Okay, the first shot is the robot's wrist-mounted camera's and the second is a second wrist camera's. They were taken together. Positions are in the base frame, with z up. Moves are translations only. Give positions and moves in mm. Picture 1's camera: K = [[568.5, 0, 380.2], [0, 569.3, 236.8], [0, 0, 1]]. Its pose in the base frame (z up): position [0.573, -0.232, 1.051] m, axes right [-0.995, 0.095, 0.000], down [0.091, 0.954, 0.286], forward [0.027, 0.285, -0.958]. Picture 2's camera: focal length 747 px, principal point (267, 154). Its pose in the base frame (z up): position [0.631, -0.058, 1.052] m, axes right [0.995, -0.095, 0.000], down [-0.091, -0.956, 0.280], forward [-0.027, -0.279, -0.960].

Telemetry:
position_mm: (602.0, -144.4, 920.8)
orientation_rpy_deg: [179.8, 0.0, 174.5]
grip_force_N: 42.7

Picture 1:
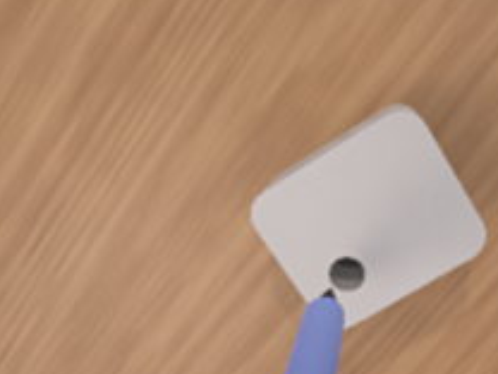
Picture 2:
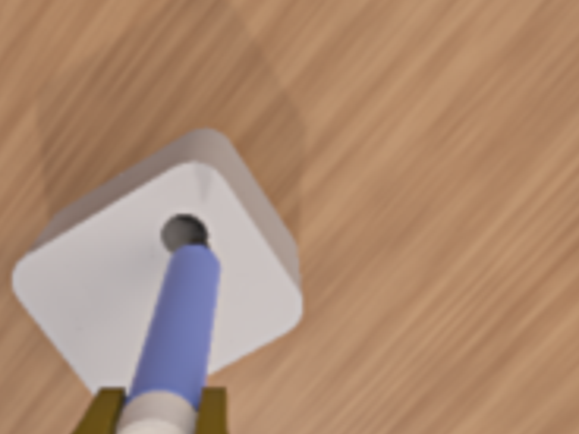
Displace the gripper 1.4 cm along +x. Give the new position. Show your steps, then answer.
Now at (602.0, -144.4, 920.8)
Move by (14.0, 0.0, 0.0)
x: 602.0 + 14.0 = 616.0
y: -144.4 + 0.0 = -144.4
z: 920.8 + 0.0 = 920.8
Answer: (616.0, -144.4, 920.8)
